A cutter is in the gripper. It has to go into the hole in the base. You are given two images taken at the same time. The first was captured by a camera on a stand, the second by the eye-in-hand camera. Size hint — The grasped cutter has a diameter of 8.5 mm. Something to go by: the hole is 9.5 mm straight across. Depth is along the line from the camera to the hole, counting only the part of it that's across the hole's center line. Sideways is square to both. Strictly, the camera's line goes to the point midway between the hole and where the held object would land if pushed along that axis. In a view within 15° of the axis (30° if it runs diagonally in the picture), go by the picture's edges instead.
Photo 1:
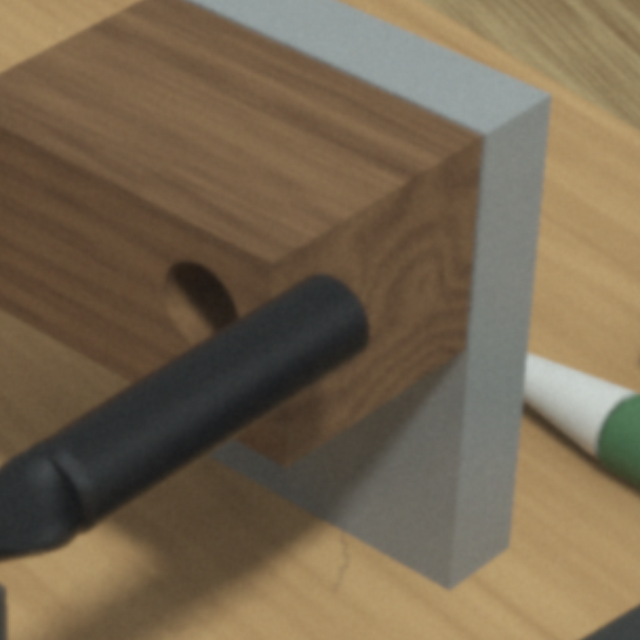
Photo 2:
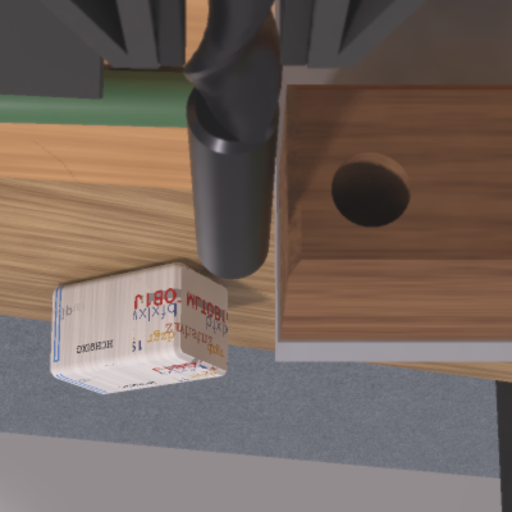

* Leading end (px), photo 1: [338, 313]
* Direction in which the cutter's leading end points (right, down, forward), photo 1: [0.70, -0.42, 0.58]

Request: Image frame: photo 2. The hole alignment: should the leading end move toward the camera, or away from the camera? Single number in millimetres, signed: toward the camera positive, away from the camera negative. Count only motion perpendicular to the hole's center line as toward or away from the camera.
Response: -10

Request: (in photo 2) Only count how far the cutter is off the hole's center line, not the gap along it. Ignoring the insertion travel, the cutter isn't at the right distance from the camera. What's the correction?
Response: Move it farther from the camera.
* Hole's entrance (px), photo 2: [371, 189]
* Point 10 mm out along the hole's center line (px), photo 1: [126, 352]
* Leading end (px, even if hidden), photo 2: [232, 247]
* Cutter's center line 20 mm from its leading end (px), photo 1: [186, 409]
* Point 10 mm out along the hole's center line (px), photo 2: [380, 154]
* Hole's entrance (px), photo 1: [200, 307]
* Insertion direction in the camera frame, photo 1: [0.70, -0.42, 0.58]
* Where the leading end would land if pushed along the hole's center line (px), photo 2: [232, 247]
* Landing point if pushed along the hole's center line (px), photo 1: [339, 312]
